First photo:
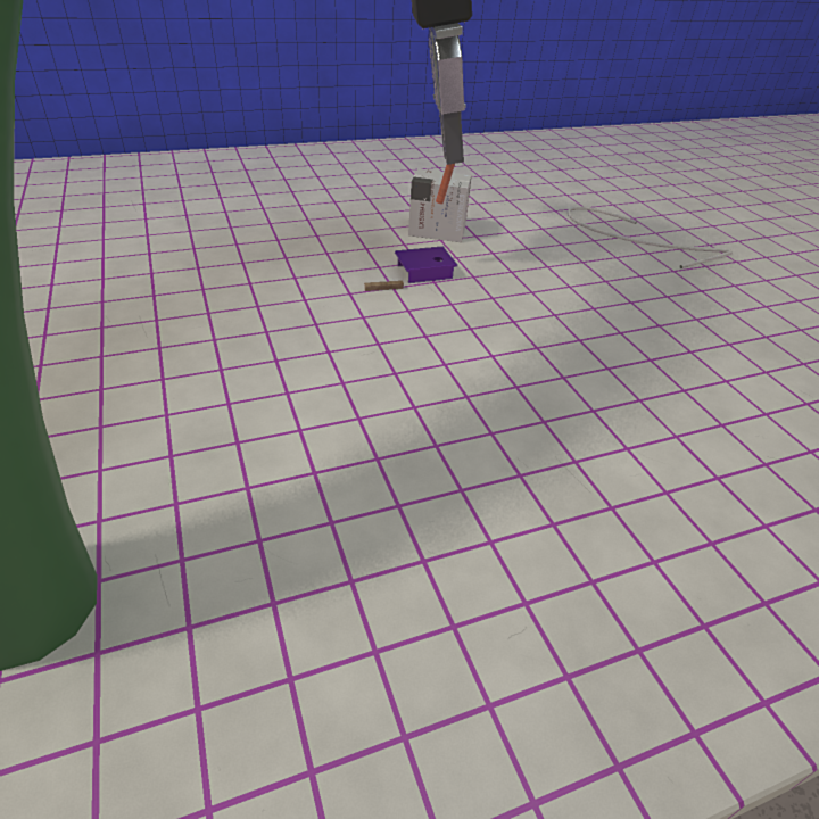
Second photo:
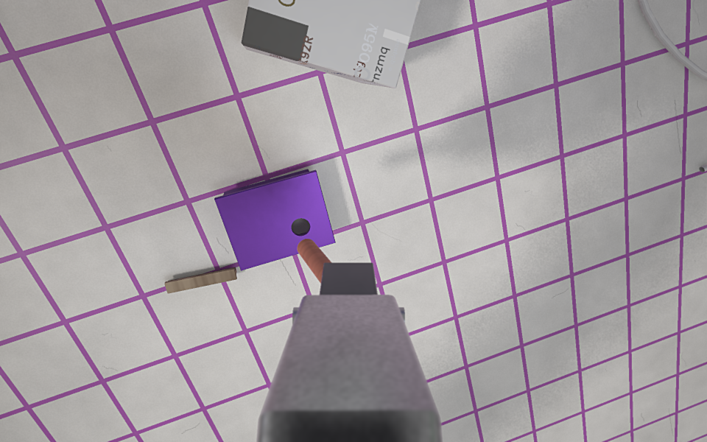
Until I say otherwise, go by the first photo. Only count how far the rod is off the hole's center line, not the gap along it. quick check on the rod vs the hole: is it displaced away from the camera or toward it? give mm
away from the camera, 11.6 mm
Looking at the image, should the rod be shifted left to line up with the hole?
No
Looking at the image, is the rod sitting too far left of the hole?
Yes
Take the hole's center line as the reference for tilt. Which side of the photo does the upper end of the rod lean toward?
The right.
